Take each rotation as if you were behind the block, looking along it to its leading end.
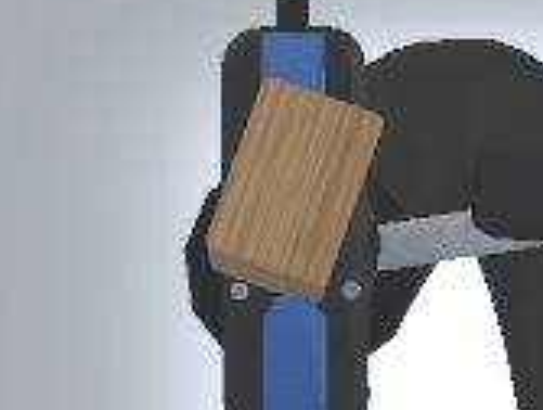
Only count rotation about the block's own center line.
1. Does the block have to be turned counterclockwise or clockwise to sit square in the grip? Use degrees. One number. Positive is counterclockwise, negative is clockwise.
-20
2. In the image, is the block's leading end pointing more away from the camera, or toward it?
Toward
